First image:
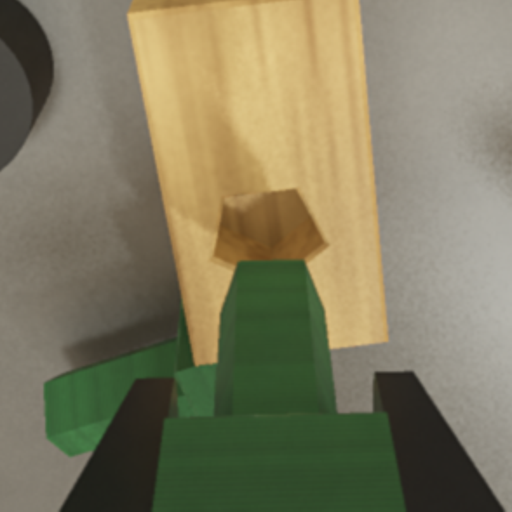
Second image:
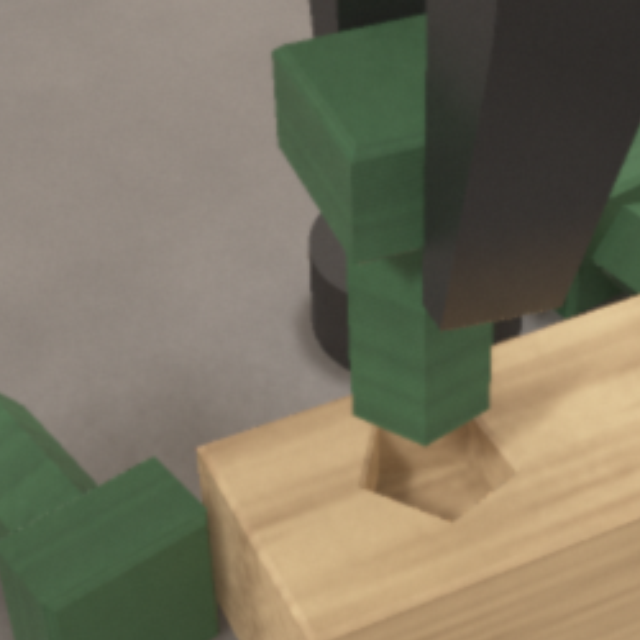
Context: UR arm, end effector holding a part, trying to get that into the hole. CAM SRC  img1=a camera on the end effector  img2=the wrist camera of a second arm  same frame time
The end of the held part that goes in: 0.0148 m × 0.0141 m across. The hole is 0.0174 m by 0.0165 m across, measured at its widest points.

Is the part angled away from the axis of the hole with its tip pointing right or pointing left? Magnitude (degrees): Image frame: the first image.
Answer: Right, 1°

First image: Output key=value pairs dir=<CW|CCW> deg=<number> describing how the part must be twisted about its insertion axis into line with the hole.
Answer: dir=CCW deg=6

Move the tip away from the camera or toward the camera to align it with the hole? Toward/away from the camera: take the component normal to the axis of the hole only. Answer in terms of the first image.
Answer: Toward

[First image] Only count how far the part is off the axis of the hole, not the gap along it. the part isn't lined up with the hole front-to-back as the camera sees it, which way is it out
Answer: back, away from the camera

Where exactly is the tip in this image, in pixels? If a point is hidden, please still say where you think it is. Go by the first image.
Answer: [272, 297]

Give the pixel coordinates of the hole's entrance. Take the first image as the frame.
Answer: [266, 236]

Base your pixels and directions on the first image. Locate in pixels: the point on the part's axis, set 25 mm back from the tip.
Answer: [276, 461]

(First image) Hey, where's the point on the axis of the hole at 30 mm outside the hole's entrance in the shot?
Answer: [276, 402]

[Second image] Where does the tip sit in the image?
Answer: [419, 397]

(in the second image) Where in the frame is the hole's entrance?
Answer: [435, 458]

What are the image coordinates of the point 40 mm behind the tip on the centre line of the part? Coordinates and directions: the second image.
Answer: [418, 77]

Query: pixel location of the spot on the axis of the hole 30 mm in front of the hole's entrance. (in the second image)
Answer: [441, 248]

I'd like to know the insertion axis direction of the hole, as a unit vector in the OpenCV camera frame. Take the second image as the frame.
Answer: [0.05, 0.80, 0.60]

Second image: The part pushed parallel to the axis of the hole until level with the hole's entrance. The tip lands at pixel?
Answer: [418, 465]

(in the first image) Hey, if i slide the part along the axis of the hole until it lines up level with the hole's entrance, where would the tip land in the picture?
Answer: [269, 249]
